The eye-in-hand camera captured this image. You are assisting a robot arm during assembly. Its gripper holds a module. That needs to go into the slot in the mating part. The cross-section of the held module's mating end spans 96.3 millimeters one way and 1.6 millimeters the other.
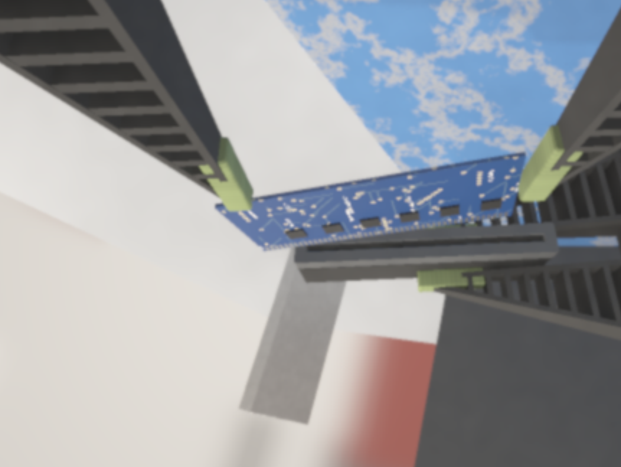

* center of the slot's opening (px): (423, 242)
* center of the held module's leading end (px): (381, 232)
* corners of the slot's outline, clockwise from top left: (309, 244), (540, 234), (541, 240), (309, 251)
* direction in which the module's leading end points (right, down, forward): [0.22, 0.37, 0.90]
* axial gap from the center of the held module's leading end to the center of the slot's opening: 13.3 mm
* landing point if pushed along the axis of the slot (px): (381, 245)
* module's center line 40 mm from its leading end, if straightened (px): (380, 180)

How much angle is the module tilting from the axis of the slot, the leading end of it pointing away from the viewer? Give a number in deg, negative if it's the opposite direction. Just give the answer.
1

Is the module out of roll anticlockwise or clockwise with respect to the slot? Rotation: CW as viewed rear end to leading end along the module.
anticlockwise

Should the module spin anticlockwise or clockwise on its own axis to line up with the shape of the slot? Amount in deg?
clockwise, 2°

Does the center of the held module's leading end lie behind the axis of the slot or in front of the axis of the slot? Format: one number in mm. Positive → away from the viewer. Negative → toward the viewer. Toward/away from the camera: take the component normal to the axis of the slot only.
-3.1

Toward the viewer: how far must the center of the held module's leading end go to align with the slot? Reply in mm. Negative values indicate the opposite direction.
-3.1

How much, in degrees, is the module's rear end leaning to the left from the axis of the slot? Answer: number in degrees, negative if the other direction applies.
9

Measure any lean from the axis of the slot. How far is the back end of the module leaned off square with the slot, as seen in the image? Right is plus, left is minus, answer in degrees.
-9°

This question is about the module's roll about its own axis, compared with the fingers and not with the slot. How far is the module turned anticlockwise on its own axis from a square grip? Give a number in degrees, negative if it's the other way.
2

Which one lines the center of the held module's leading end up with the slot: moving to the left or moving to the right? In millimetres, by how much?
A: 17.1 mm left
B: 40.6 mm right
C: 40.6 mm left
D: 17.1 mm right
D
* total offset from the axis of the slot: 17.4 mm
